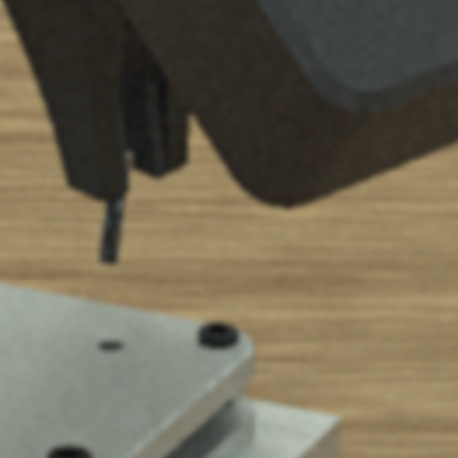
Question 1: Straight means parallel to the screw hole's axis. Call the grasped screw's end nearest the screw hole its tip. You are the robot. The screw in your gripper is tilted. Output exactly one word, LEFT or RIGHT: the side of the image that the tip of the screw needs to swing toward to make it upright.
RIGHT
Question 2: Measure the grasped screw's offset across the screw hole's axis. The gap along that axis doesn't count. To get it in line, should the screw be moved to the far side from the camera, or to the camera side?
To the camera side, 18.3 mm.
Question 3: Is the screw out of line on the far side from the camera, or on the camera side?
On the far side from the camera, 18.3 mm.
